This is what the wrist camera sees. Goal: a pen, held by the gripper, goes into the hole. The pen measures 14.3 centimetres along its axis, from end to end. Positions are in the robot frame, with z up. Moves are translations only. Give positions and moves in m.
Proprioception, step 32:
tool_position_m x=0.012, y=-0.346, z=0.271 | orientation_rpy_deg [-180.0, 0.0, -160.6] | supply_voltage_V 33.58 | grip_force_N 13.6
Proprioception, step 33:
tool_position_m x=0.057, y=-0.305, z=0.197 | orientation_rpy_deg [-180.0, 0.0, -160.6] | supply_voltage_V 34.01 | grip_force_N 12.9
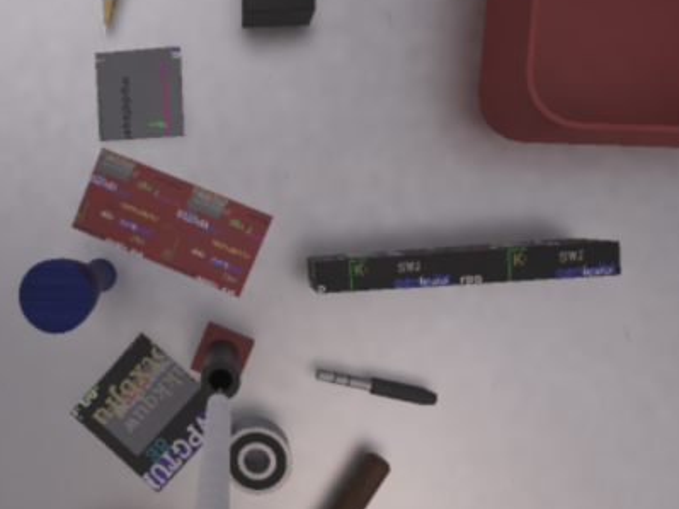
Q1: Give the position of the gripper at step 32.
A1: x=0.012, y=-0.346, z=0.271
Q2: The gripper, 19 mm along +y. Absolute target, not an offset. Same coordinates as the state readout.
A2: x=0.057, y=-0.286, z=0.197
